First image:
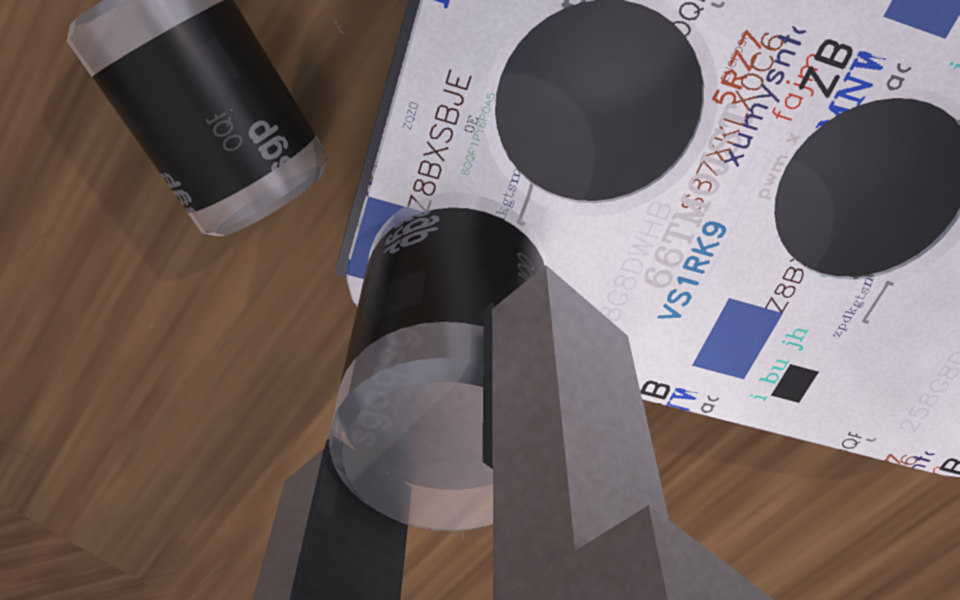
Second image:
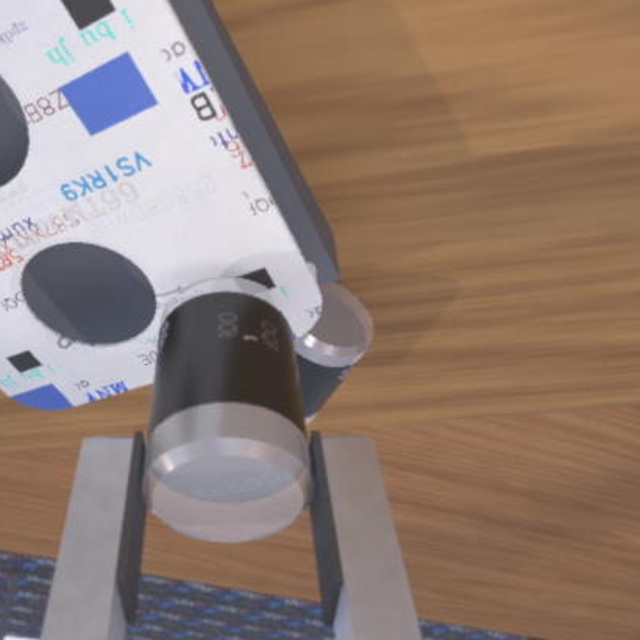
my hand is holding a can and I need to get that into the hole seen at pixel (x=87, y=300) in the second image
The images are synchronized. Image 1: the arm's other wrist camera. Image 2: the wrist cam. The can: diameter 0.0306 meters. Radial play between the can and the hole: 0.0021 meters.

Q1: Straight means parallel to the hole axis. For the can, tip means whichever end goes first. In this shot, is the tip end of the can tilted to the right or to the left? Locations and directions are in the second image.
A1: It's tilted to the left.
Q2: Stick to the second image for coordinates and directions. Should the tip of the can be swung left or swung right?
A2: It should be swung right.
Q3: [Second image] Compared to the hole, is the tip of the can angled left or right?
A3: Left.
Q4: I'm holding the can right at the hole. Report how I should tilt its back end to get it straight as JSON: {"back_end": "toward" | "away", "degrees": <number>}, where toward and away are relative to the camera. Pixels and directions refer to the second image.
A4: {"back_end": "away", "degrees": 2}
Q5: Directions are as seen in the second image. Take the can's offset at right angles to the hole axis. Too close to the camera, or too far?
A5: Too close.
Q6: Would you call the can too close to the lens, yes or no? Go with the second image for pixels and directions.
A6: Yes
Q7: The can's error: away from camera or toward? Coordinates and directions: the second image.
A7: Toward the camera.
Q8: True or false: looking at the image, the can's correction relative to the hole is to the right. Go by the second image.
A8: False
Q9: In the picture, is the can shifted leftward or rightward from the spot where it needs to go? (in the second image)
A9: It's shifted rightward.
